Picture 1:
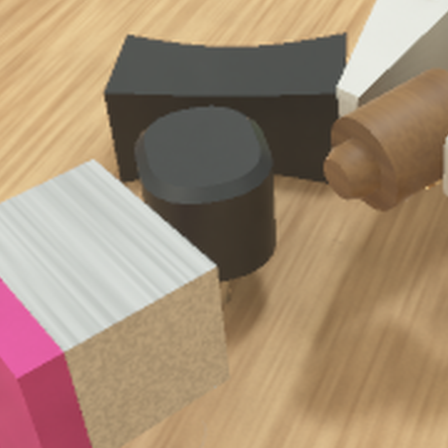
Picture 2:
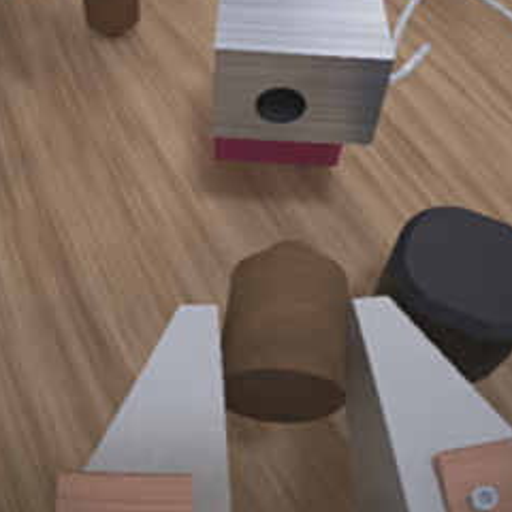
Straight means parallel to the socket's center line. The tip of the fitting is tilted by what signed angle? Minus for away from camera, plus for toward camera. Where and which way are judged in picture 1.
-6°

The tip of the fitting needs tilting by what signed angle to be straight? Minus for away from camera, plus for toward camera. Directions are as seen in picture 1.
+6°

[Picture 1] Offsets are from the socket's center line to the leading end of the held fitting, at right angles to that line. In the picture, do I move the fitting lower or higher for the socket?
Move it lower in the picture.

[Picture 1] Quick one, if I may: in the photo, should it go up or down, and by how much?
Down, 2.8 mm

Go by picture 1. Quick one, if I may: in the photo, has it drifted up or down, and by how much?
Up, 2.8 mm
